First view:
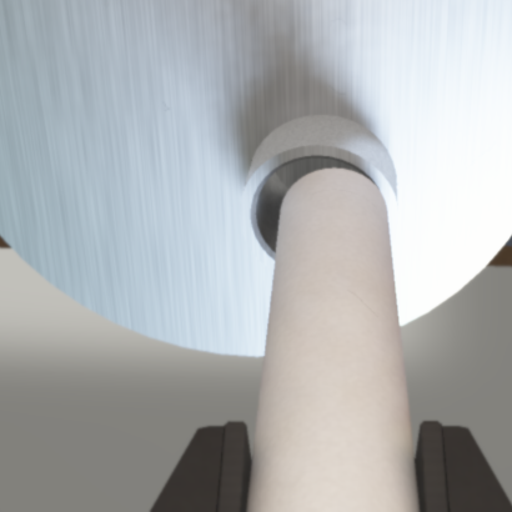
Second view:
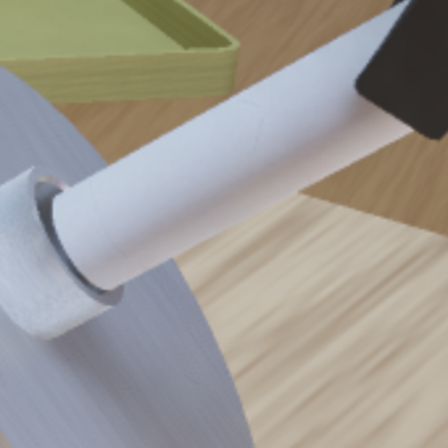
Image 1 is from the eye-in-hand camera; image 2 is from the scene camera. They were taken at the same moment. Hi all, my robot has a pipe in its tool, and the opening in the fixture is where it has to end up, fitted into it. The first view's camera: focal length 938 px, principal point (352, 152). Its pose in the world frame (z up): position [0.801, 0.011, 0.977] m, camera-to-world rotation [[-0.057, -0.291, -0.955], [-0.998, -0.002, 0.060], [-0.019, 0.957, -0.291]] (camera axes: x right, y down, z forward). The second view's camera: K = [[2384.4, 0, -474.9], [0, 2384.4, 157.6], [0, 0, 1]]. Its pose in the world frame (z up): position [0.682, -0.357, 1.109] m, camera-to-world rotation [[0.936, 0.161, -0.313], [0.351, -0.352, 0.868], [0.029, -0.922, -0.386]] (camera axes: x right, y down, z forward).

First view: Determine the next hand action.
Swing the pipe's rear end 2° to the left, pivoting on its tip. Shift the pipe 2.6 mm to the left and 1.4 mm further from the camera. Then guide it straight in.
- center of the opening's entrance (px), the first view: (318, 217)
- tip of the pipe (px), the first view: (334, 216)
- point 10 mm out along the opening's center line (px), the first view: (315, 247)
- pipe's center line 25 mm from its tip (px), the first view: (334, 299)
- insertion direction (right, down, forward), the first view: [0.03, -0.42, 0.91]
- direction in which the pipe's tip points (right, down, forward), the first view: [-0.02, -0.42, 0.91]
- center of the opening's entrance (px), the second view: (76, 234)
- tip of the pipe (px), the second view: (85, 241)
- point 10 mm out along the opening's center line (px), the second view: (124, 207)
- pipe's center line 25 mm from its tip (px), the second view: (210, 173)
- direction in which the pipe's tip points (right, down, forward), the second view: [-0.69, 0.47, 0.55]
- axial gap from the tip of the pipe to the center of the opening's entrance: 1.8 mm
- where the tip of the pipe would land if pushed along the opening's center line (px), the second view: (76, 246)
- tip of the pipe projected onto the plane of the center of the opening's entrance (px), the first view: (334, 211)
